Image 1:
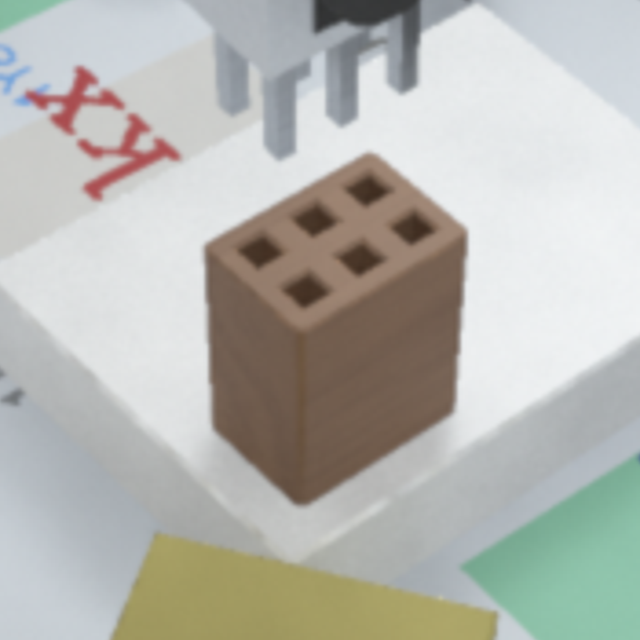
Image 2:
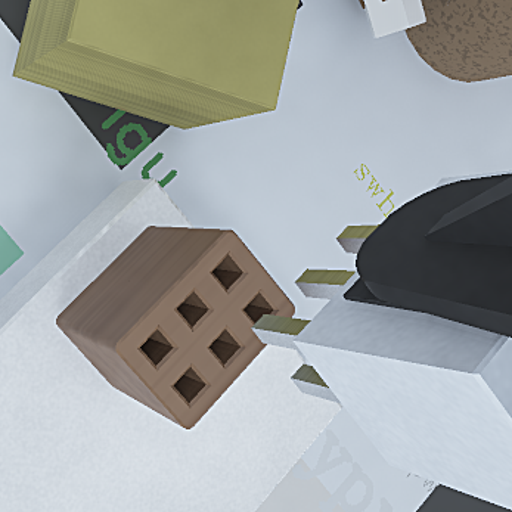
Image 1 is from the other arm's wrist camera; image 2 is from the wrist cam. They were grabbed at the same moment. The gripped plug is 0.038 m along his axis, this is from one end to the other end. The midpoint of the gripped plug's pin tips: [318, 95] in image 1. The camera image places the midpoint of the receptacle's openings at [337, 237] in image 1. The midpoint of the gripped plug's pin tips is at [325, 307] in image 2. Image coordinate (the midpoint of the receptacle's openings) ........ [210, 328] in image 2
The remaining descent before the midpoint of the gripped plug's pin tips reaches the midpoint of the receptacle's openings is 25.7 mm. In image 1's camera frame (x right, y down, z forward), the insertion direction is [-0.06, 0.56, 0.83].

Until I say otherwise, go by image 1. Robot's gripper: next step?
Swing the gripped plug's rear end 3° away from the camera, pivoting on its tip. Twist it 2° counterclockwise, as seen from its rear end. Shift the gripped plug 2.2 mm right and 5.9 mm away from the camera. Then push it straight in.
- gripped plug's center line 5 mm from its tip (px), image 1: [318, 58]
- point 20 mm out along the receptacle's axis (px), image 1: [339, 100]
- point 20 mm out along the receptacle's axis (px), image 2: [284, 350]
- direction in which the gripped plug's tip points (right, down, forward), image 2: [-0.34, 0.06, 0.94]
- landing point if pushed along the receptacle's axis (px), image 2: [222, 288]
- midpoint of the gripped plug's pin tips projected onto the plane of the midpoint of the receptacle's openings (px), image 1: [317, 274]
